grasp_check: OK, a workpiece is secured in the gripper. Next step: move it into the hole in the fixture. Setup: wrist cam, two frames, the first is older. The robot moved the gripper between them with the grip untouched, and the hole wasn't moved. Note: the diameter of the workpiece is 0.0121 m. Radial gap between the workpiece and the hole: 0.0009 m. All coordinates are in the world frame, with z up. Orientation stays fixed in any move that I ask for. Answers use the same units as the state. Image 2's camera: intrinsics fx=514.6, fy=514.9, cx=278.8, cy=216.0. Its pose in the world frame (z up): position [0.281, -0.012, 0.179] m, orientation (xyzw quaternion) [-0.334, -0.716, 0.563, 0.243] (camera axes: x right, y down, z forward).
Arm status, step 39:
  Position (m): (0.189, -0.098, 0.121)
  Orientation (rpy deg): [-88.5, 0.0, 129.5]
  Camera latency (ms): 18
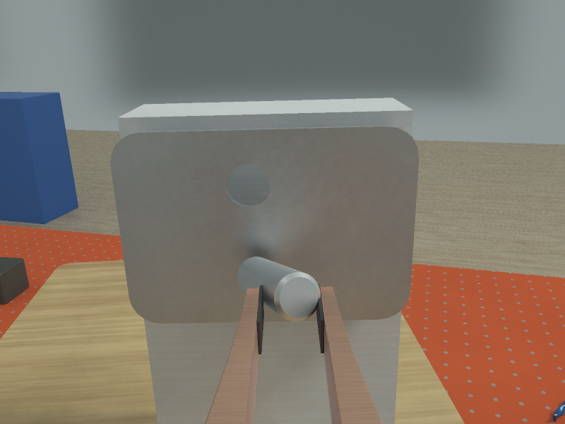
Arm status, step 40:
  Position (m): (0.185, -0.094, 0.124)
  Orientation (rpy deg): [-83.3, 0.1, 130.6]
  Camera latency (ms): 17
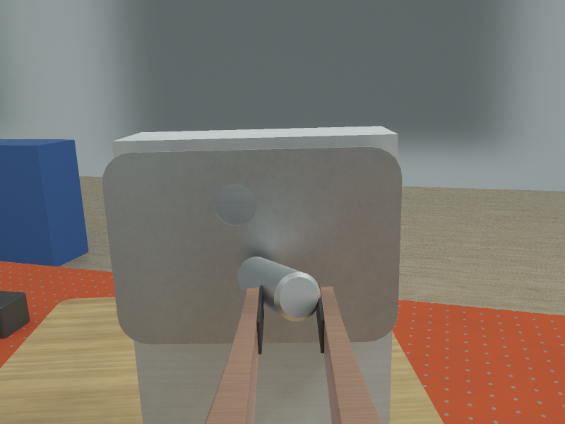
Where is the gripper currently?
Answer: (0.185, -0.094, 0.124)
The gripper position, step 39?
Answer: (0.189, -0.098, 0.121)
